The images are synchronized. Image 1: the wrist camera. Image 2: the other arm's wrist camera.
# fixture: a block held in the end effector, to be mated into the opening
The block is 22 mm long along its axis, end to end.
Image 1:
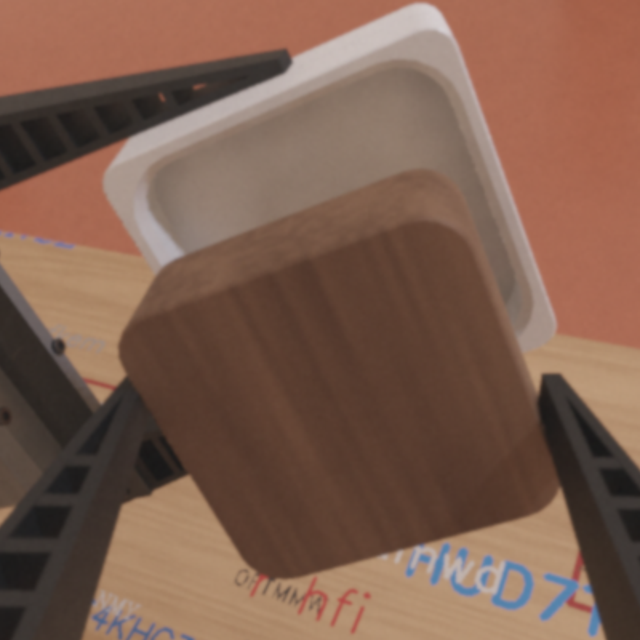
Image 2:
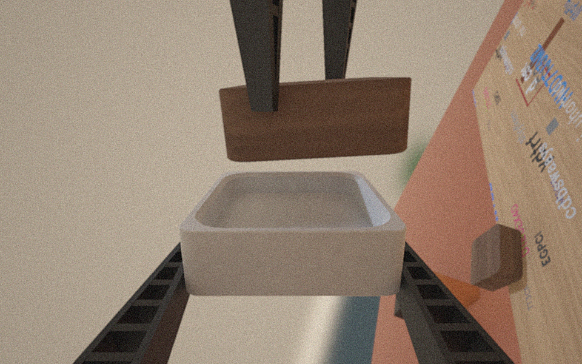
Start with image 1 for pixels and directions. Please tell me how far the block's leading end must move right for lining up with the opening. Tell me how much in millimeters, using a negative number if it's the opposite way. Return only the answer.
-2.3

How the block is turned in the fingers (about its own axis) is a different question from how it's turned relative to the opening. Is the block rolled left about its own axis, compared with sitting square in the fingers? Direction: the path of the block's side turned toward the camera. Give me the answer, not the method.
yes

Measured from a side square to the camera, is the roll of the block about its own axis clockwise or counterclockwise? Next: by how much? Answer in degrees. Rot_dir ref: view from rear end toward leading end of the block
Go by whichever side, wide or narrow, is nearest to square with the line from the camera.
27° counterclockwise

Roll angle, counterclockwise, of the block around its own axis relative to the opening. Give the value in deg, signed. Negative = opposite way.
-1

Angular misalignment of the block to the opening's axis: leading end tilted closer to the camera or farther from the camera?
farther

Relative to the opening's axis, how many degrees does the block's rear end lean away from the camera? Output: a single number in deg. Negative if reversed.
-2

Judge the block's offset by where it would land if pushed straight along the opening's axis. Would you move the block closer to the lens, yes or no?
Yes
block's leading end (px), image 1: (350, 353)
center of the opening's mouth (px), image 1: (339, 261)
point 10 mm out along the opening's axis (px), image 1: (339, 284)
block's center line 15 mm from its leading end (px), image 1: (346, 398)
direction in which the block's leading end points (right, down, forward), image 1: [0.06, -0.46, 0.88]
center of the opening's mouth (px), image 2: (292, 192)
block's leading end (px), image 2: (312, 140)
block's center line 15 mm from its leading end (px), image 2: (311, 101)
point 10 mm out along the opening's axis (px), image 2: (292, 170)
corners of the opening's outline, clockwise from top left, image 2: (230, 173), (354, 172), (392, 224), (192, 225)
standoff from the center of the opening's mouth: 22.6 mm
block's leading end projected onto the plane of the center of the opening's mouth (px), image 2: (311, 193)
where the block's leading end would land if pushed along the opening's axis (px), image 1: (350, 294)

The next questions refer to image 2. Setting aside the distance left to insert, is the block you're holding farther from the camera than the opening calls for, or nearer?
Nearer
